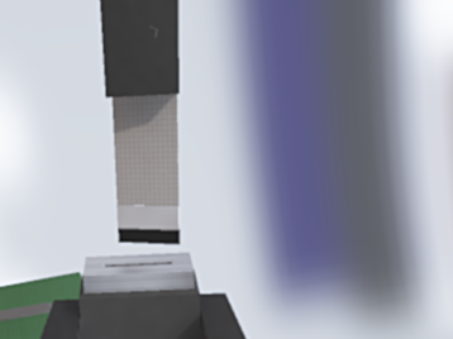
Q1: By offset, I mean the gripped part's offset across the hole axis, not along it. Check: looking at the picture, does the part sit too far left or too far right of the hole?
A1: Too far right

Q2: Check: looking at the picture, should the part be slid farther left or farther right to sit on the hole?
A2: Farther left

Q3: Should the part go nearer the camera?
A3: Yes

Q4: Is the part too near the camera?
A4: No

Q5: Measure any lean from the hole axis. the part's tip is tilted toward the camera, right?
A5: yes

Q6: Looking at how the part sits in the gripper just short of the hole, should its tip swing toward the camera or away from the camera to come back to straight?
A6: Its tip should swing 11° away from the camera.

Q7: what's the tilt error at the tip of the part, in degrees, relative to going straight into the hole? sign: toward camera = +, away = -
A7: +11°
